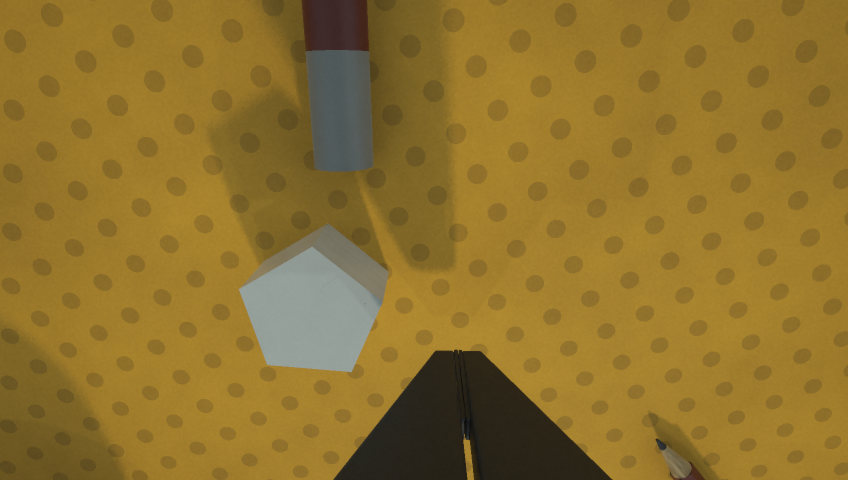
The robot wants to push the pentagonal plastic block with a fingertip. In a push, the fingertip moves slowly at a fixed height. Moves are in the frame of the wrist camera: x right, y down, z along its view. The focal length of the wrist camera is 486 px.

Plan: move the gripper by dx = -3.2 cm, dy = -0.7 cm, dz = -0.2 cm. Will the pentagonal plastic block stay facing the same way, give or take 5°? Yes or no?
No

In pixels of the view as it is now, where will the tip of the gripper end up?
(348, 337)

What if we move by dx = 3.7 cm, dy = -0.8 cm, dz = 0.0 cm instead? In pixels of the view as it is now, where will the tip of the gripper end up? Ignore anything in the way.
(580, 330)

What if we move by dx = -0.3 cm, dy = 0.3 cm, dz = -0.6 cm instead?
(447, 372)
